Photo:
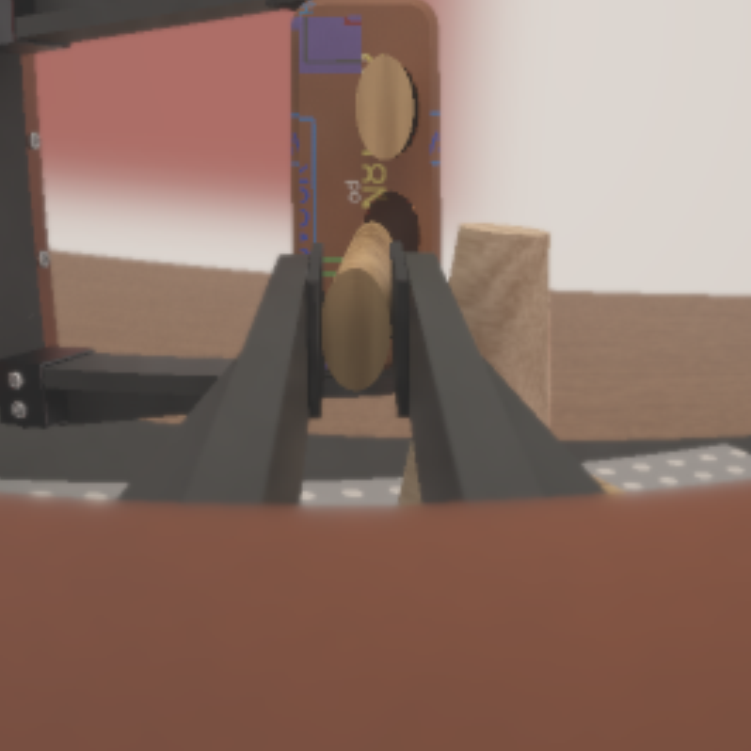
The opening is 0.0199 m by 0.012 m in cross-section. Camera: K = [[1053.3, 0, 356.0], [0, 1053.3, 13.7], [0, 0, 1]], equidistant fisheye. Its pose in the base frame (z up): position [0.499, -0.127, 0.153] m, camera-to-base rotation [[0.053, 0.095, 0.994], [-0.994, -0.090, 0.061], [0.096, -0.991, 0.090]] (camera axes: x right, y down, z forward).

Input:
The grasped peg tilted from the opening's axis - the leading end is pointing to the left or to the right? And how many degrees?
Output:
0°
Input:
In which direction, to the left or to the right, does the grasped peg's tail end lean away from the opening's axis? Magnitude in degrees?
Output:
0°
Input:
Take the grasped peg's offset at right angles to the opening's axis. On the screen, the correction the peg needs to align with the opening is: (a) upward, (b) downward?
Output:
(a) upward
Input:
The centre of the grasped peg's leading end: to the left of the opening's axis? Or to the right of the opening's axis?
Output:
left
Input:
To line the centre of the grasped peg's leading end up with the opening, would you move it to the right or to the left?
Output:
right
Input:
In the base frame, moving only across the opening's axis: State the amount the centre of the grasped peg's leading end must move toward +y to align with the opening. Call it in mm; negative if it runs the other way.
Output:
-3
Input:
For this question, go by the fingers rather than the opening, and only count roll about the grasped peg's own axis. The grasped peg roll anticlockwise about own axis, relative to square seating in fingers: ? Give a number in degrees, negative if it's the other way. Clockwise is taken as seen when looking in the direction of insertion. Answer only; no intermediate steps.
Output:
0
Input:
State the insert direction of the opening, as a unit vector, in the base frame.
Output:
[1.00, 0.00, 0.00]
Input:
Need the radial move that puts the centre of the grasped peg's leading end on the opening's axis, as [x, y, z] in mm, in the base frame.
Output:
[0.0, -3.1, 3.9]
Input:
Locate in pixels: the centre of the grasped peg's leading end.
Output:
(372, 265)
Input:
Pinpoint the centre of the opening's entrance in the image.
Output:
(391, 239)
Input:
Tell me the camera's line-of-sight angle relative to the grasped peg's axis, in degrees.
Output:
8
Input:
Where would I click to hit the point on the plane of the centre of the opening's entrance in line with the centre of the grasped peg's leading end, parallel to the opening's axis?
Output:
(374, 256)
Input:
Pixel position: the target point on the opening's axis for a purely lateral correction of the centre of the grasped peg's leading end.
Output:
(389, 247)
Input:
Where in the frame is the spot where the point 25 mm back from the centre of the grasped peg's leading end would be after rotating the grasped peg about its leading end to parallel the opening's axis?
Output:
(366, 286)
